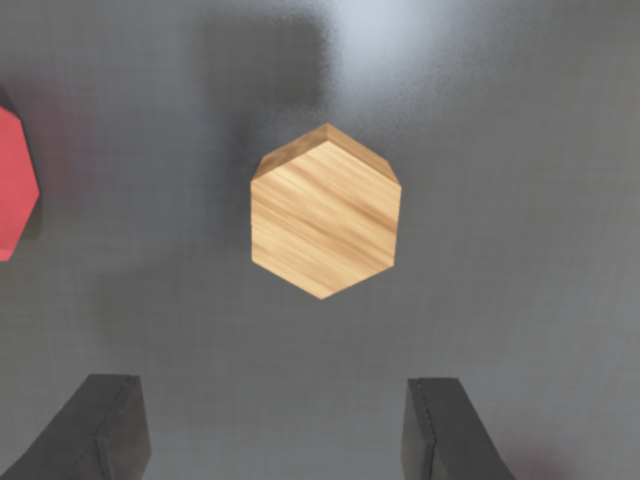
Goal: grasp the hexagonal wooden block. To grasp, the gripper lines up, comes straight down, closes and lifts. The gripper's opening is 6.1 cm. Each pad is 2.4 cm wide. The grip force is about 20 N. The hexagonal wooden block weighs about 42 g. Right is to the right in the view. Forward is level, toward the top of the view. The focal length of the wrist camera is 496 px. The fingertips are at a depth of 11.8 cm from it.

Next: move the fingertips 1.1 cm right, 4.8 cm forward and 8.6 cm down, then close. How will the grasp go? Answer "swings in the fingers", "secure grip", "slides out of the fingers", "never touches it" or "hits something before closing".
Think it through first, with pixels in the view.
Open fingertips: (238, 143) and (405, 145)
Their height above the table: 0.7 cm
Way in: clear.
The fingers overlap it by 2.9 cm from their tips.
Width at the pads: 4.6 cm
Once gripped, the pads press on it head-on.
Weight: about 42 g
Center of mass: (324, 207), 1.8 cm horizontally from the middle of where it's gripped
The pads can hold that.
Answer: secure grip
